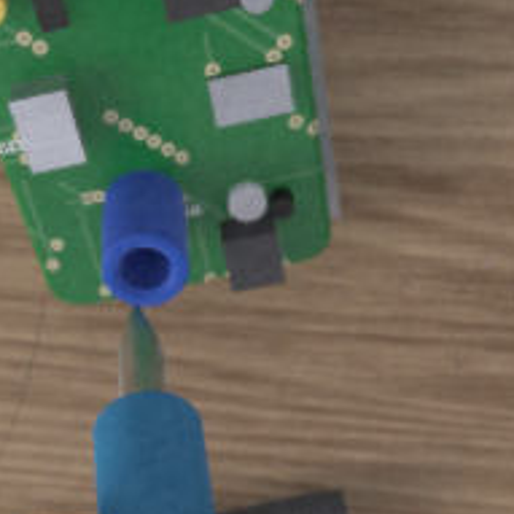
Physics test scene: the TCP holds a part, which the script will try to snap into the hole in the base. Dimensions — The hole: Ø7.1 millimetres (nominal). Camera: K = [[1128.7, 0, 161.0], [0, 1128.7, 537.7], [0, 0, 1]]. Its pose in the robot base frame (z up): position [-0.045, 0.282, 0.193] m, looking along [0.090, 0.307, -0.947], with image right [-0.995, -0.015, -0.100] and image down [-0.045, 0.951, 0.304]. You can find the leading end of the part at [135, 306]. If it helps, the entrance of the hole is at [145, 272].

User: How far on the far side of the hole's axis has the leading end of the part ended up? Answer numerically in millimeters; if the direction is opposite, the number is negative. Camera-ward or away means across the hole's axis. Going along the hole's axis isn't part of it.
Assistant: -1
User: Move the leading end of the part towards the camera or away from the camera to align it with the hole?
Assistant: away
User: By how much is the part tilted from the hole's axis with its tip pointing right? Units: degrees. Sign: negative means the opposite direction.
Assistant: -3
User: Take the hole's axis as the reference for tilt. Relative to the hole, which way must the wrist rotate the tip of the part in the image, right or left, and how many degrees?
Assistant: Right, 3 degrees
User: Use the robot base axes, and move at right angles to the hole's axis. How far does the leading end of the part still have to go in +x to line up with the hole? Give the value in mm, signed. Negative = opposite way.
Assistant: -1
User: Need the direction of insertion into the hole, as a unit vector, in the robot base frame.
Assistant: [0.11, -0.52, -0.85]
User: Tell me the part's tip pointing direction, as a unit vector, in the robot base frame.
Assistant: [0.17, -0.53, -0.83]
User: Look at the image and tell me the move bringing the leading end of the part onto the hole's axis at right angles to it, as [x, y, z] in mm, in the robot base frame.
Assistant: [-1.3, 1.0, -0.8]
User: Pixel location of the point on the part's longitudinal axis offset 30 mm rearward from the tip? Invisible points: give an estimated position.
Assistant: [152, 471]
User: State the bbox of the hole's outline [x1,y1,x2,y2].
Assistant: [119, 251, 171, 293]
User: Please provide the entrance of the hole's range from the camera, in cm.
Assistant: 16.0 cm
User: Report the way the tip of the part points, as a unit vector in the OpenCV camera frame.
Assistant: [-0.08, -0.76, 0.64]
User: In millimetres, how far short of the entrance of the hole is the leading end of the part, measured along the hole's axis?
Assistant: 9 mm
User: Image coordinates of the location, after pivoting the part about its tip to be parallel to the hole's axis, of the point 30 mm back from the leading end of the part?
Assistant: [137, 469]
